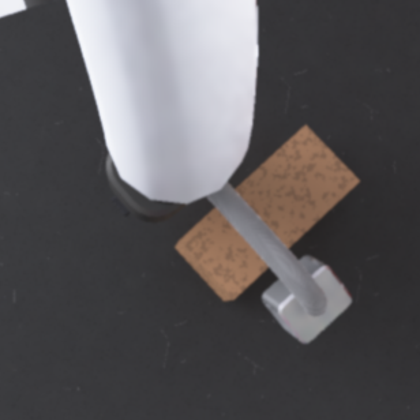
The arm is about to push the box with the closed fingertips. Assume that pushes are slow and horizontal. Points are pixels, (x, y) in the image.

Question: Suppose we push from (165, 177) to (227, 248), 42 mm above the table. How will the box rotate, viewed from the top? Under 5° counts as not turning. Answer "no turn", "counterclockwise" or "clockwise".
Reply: counterclockwise
